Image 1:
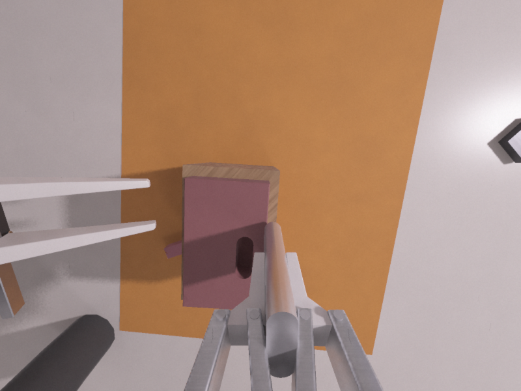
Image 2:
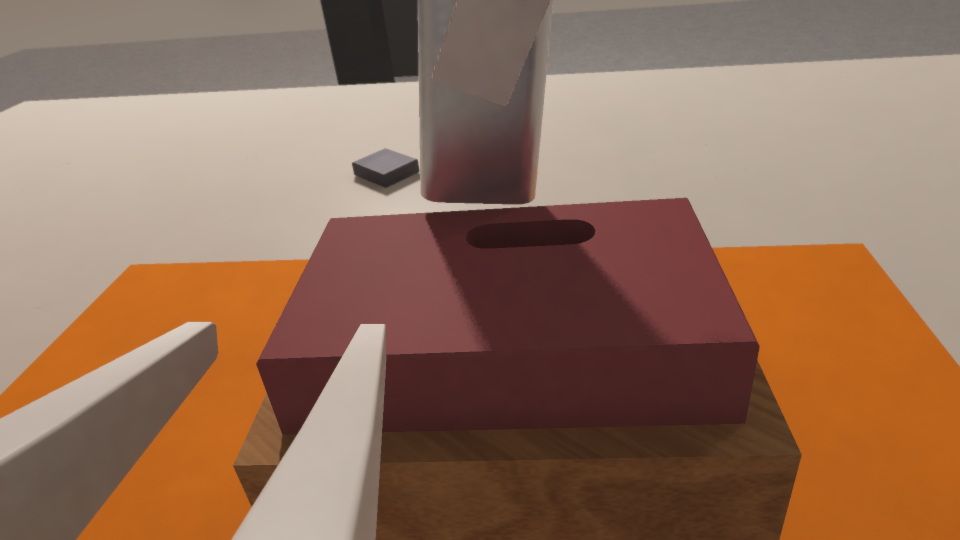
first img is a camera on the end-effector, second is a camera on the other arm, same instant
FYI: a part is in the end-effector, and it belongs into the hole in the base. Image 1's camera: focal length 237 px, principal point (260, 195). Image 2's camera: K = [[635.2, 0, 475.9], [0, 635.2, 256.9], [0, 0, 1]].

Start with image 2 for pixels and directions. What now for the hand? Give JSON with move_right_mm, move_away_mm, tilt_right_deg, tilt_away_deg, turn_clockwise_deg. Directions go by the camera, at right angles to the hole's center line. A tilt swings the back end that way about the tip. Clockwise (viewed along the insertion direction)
{"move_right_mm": 13.5, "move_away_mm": -21.5, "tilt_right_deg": -7, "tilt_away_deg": 0, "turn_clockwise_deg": 4}
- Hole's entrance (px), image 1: (244, 258)
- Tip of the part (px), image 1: (272, 242)
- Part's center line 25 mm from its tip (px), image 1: (274, 260)
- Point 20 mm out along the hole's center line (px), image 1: (242, 270)
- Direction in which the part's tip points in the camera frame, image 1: [0.01, -0.28, 0.96]
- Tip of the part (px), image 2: (477, 193)
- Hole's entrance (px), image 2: (529, 233)
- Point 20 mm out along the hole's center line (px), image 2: (525, 164)
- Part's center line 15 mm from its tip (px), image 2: (479, 145)
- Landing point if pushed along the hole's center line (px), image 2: (478, 200)
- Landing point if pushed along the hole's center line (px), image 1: (272, 241)
